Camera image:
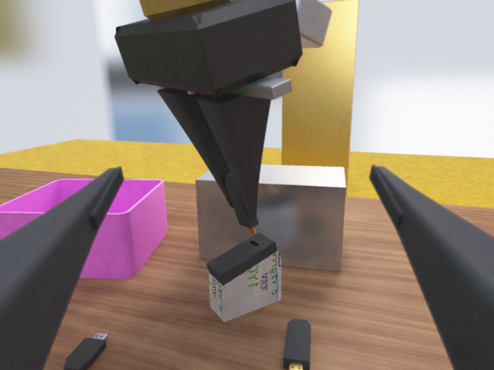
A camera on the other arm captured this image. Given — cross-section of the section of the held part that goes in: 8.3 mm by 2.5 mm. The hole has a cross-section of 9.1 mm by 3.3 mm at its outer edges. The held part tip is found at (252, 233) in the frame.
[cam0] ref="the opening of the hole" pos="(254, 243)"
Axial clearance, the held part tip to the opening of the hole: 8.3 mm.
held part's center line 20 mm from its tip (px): (243, 207)
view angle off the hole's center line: 57°
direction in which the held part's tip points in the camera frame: [0.31, 0.90, 0.32]
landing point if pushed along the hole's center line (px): (255, 242)
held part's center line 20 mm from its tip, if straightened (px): (244, 208)
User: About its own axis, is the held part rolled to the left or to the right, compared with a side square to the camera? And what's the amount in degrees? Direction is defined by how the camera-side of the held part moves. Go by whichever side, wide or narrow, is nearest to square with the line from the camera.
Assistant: Unclear from this view: probably between 1° right and 37° right. A closer look or another angle would help.
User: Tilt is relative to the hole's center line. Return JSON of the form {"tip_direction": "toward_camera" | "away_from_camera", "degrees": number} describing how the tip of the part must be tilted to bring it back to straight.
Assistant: {"tip_direction": "away_from_camera", "degrees": 5}
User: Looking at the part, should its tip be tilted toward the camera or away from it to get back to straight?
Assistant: away
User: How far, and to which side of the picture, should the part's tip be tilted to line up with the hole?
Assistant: 2° to the left
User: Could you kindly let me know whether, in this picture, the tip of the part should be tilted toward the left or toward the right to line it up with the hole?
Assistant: The tip should be tilted toward the left.
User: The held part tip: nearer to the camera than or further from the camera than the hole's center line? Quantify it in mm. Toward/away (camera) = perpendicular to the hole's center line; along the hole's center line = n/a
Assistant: further, 0.4 mm
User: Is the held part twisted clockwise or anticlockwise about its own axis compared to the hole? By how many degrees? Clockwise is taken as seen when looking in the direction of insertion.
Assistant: Can't tell exactly from this view: probably between 9° clockwise and 27° anticlockwise. A closer look or another angle would help.
